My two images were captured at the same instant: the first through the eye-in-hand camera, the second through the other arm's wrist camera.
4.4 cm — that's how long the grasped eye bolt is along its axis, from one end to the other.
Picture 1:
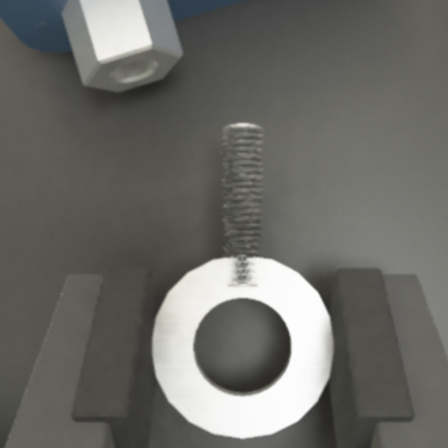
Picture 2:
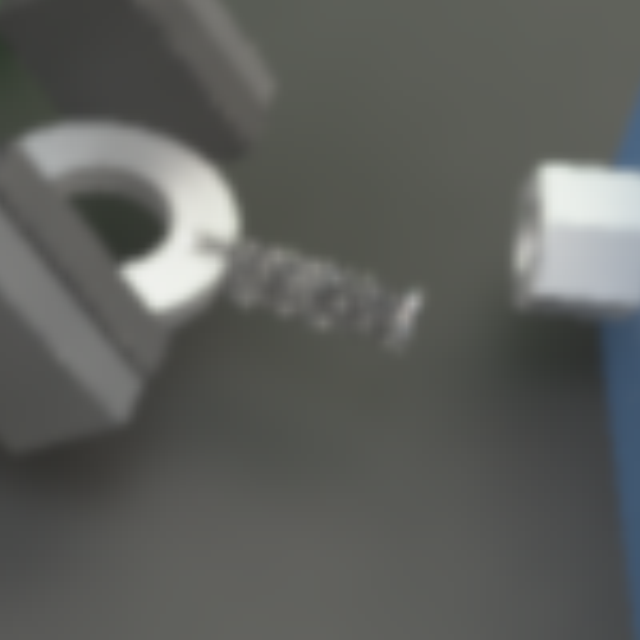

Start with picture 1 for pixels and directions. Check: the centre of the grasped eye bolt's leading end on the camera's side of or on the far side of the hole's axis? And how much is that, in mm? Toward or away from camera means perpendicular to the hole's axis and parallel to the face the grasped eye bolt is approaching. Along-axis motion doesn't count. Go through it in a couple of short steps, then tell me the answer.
Picture 1: tip at (242, 128), hole at (133, 71)
Picture 2: tip at (409, 321), hole at (527, 237)
Let g be the gap along the axis, d the offset away from picture 1's camera, and s the offset to the right in picture 1
s ≈ 12.4 mm
In picture 1 it looks 11.0 mm out along the axis: 0.94 g + 0.35 d - 0.02 s = 11.0
In picture 2 it looks 9.0 mm across the axis (down is positive): 0.71 d + 0.71 s = 9.0
Solving: g = 11.9 mm, d = 0.3 mm
Answer: Far side, 0.3 mm

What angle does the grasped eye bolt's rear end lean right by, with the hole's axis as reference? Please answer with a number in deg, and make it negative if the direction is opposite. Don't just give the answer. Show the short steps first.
Tip at (242, 128)
30 mm back along its center line: (242, 339)
If it were straight, that would be at (303, 331)
The difference has a component of 60.9 px left
At about 7.01 px/mm, that's 60.9 / 7.01 = 8.7 mm
Its rear end leans asin(8.7 / 30) = 17° that way, so its tip points right
Answer: -17

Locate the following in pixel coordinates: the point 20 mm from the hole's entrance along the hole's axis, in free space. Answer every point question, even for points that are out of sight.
(175, 207)

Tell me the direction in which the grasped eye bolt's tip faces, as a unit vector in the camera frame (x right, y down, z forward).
[0.00, -1.00, -0.04]

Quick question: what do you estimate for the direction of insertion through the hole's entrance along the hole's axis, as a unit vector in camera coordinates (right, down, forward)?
[-0.29, -0.96, -0.02]

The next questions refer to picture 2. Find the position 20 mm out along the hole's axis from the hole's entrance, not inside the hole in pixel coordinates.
(323, 218)

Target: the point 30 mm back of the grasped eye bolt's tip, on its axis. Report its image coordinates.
(111, 231)

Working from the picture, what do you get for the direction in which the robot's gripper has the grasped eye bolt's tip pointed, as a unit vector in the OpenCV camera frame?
[0.93, 0.30, -0.22]

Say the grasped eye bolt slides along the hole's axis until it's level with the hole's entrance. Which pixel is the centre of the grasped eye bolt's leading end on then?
(535, 333)

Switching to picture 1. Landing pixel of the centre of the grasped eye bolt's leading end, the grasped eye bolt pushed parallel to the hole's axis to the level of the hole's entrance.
(218, 46)

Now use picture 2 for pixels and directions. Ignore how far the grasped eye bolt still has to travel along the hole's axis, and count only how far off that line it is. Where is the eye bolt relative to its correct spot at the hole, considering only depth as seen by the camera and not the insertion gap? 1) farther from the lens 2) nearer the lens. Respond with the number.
2

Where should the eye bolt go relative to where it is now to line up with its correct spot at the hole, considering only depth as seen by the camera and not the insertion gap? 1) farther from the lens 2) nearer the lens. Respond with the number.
1
